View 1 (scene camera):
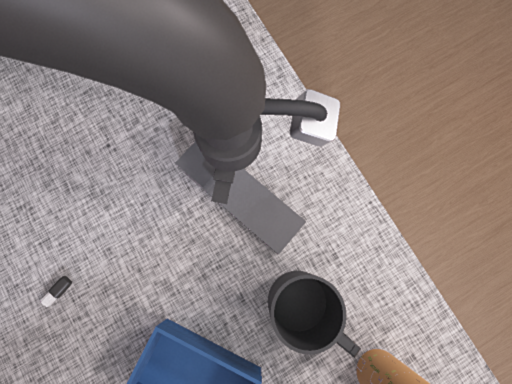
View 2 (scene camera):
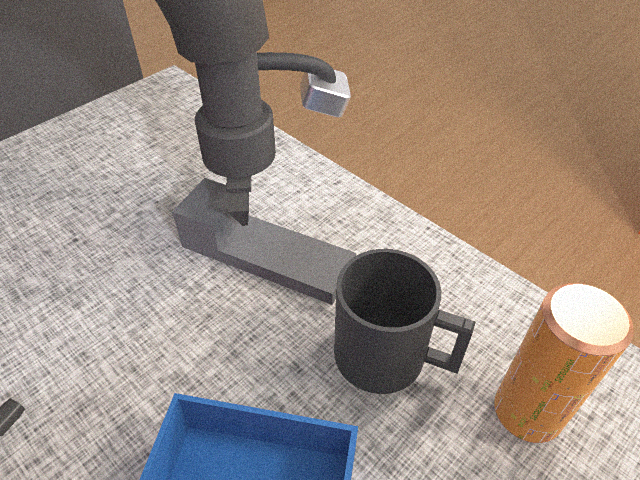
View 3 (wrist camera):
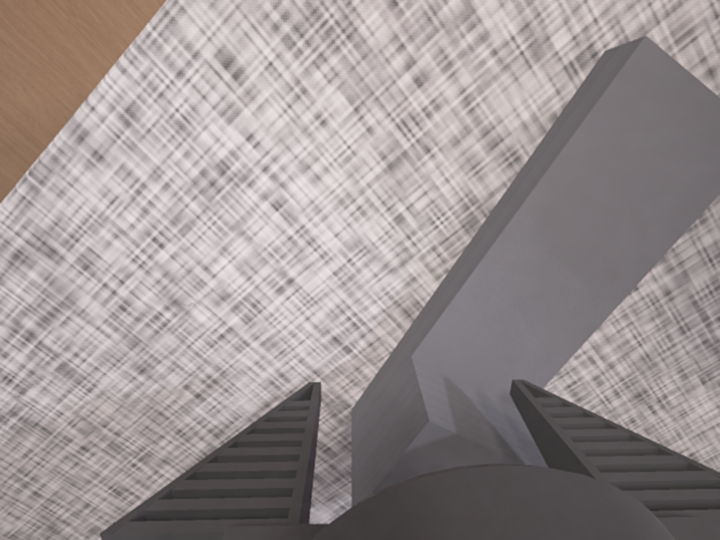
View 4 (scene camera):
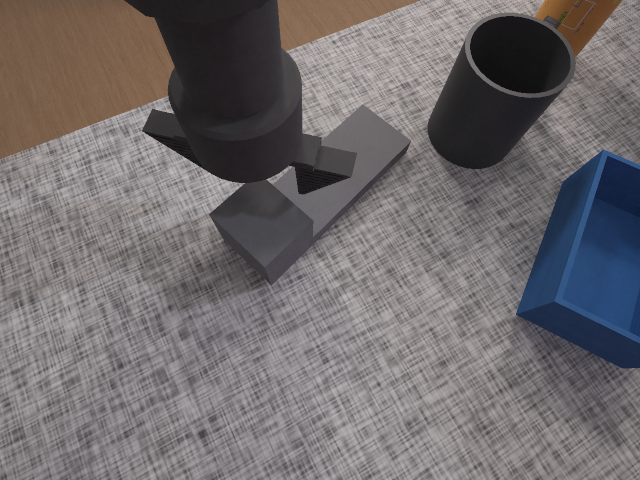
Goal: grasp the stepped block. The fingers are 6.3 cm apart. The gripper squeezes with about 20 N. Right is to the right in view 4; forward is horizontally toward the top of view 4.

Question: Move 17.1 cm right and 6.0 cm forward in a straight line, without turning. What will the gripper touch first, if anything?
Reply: The mug
